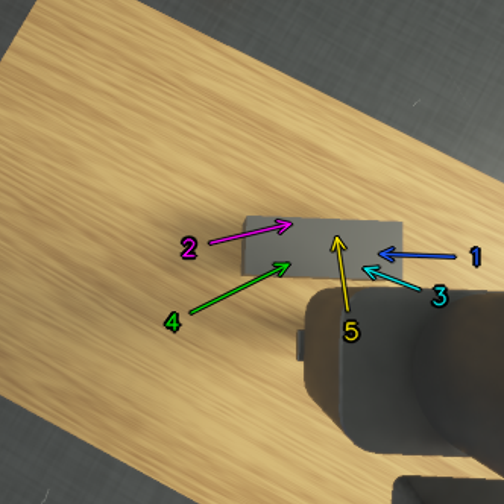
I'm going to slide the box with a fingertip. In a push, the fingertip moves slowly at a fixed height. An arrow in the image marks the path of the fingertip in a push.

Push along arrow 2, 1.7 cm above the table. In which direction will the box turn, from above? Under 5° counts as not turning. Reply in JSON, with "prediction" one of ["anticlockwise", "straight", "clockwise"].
{"prediction": "clockwise"}
